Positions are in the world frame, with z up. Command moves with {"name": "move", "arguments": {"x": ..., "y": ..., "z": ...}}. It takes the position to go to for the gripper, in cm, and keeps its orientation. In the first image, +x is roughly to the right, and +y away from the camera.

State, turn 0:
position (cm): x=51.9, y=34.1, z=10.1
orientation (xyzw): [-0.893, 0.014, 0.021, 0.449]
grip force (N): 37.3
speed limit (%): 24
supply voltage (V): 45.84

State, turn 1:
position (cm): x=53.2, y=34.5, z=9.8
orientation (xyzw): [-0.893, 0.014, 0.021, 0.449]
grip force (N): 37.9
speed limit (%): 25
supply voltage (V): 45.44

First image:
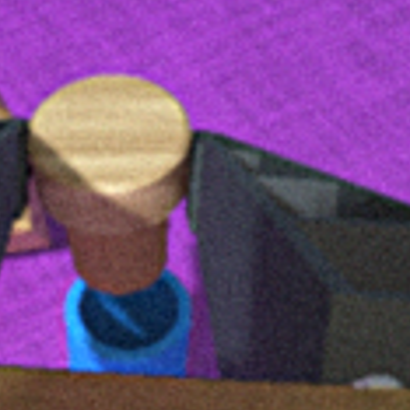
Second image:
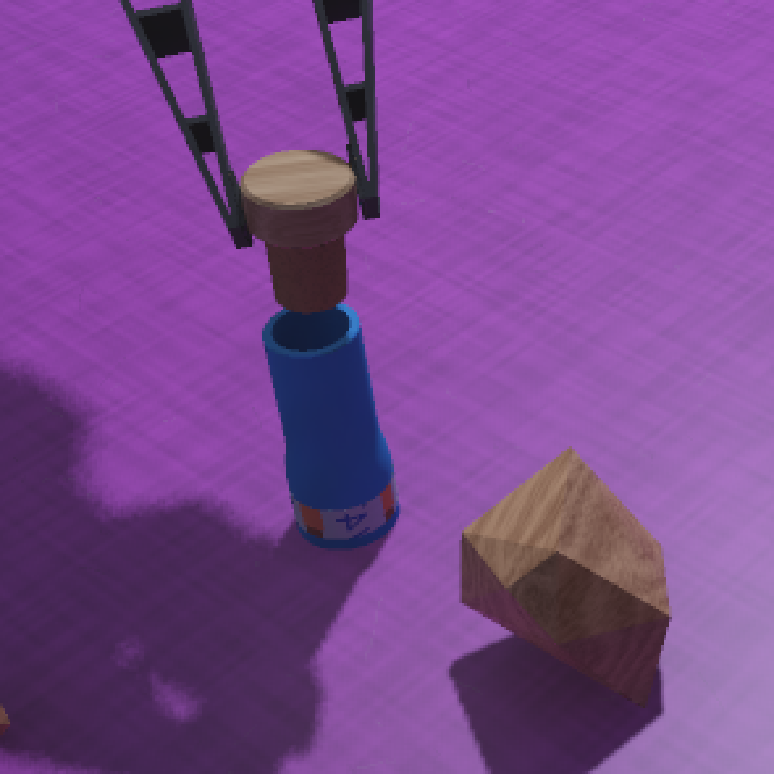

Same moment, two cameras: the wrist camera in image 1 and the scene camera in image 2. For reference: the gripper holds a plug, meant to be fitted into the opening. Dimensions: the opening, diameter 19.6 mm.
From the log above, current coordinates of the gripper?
x=53.2, y=34.5, z=9.8
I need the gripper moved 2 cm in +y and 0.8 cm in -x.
{"name": "move", "arguments": {"x": 52.4, "y": 36.5, "z": 9.8}}
